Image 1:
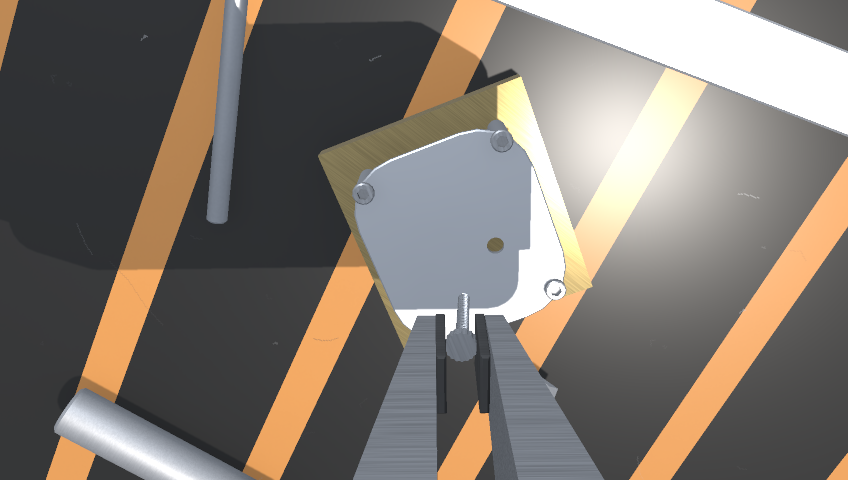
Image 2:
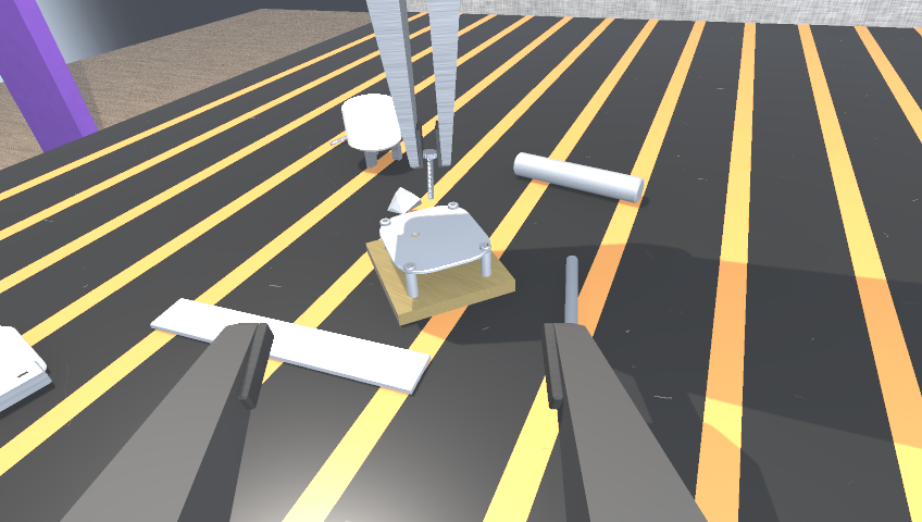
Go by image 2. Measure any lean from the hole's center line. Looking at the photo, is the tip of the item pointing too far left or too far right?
It's pointing too far left.
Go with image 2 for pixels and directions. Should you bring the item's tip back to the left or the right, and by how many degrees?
The right, 3.9°
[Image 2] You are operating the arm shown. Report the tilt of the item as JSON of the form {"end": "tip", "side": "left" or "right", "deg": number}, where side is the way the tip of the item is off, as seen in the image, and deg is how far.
{"end": "tip", "side": "left", "deg": 3.9}
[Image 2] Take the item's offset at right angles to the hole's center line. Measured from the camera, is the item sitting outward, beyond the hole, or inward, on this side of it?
Outward
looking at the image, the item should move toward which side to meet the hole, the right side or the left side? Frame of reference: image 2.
the left side
